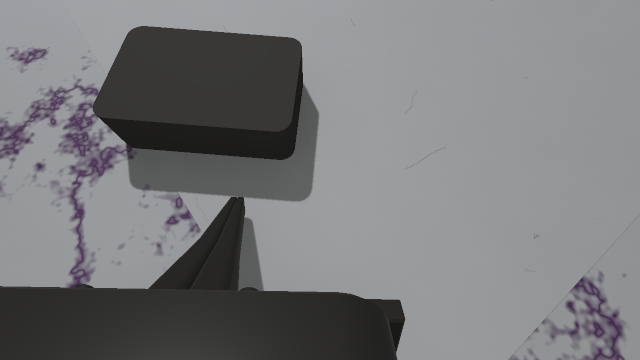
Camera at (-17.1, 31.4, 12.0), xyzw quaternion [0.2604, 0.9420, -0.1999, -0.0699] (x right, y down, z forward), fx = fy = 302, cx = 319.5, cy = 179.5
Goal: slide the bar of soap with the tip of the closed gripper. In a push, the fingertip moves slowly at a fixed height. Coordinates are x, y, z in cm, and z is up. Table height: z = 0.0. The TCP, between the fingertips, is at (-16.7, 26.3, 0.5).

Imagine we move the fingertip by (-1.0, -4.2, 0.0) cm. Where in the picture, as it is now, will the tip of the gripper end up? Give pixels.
(219, 118)

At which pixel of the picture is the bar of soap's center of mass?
(212, 92)

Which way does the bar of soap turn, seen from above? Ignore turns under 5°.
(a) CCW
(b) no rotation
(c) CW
b

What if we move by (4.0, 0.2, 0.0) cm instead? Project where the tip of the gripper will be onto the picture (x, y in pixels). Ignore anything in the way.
(141, 259)
